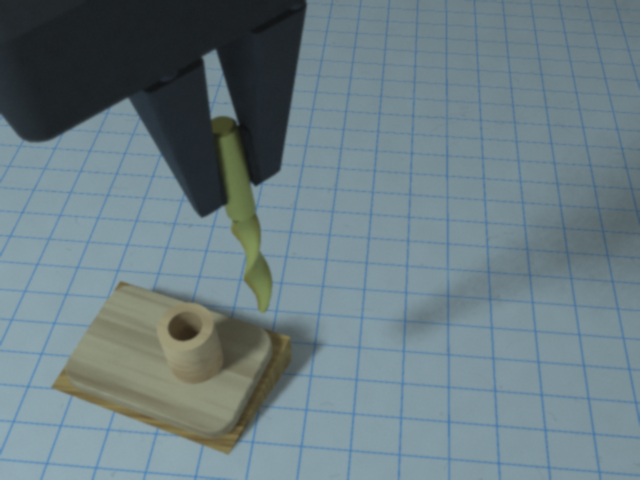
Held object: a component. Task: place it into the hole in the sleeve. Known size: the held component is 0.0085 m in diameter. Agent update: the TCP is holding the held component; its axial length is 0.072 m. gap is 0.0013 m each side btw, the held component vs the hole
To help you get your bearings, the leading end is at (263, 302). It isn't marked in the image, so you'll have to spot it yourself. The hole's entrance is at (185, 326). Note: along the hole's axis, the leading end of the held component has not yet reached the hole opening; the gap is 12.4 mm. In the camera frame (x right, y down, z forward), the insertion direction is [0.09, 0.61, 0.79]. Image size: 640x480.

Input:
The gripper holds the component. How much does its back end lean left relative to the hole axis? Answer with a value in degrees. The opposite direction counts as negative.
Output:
0
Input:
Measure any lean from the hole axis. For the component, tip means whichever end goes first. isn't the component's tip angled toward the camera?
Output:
yes
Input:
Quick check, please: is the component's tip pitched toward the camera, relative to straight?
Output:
Yes
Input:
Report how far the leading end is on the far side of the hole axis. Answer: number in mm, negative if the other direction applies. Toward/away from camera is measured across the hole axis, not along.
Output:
-8.2
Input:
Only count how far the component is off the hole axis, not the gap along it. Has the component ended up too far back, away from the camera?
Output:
No
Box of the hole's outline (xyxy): [167, 311, 202, 341]
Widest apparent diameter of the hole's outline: 35 px
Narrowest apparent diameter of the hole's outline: 29 px
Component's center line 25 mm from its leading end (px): (250, 247)
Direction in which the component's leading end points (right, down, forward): [0.12, 0.68, 0.72]
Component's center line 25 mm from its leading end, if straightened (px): (252, 253)
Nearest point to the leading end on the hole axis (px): (177, 304)
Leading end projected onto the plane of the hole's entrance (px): (268, 324)
